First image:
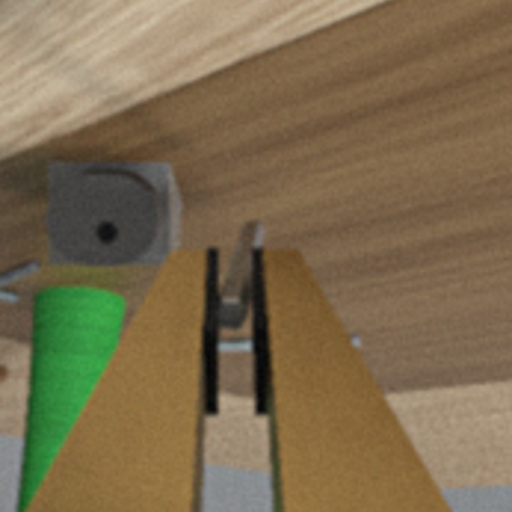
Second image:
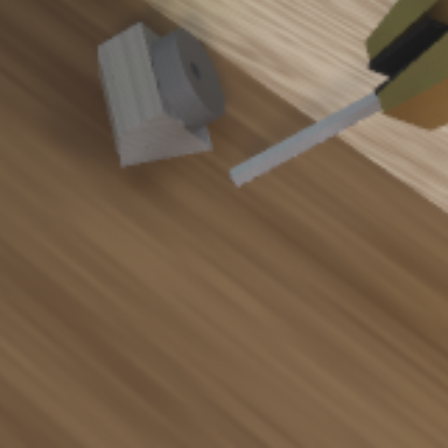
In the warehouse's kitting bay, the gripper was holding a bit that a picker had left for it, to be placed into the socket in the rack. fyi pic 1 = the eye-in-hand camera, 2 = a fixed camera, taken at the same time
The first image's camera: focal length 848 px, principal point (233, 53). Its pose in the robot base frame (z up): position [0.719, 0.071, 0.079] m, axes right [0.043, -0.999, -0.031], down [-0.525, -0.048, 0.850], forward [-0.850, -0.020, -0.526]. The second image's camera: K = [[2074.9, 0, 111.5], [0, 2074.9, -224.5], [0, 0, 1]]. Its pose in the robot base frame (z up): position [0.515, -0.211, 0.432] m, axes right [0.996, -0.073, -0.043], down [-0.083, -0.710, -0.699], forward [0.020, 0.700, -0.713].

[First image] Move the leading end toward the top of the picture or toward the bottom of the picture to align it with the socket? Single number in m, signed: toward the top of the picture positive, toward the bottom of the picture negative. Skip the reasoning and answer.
-0.002
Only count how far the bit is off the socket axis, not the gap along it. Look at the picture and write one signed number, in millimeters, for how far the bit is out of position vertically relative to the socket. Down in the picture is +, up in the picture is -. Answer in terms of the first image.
-2 mm
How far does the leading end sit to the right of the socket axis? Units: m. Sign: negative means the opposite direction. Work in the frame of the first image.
0.032
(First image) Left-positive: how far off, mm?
-32 mm
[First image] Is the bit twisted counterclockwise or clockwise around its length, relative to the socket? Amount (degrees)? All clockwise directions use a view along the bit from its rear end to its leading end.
Unclear from this view: probably between 27.0° clockwise and 4.0° counterclockwise. I'd look again from closer, or from another side.
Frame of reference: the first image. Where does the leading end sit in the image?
(253, 229)
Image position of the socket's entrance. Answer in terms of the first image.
(106, 233)
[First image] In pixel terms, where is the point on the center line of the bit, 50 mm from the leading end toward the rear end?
(236, 294)
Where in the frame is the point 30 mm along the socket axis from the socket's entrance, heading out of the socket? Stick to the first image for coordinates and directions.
(69, 266)
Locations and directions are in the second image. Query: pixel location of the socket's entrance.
(195, 70)
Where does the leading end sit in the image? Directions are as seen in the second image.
(234, 178)
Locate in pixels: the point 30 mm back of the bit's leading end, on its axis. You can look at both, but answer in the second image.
(341, 120)
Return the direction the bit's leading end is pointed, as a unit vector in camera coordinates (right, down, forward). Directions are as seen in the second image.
[-0.81, 0.51, 0.29]
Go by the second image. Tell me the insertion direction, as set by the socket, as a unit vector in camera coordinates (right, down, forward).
[-0.81, 0.51, 0.29]
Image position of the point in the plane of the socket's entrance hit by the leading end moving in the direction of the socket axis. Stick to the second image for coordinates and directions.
(228, 181)
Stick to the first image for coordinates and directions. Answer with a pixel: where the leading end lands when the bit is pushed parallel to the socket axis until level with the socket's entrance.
(254, 228)
